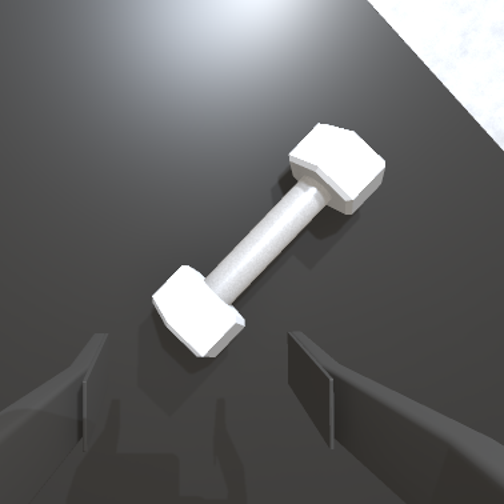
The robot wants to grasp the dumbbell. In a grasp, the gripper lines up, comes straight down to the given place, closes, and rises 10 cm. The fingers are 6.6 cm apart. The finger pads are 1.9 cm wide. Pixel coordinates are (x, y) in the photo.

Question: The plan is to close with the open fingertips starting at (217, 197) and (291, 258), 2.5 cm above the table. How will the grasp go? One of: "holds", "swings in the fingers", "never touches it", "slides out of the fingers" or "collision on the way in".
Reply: holds
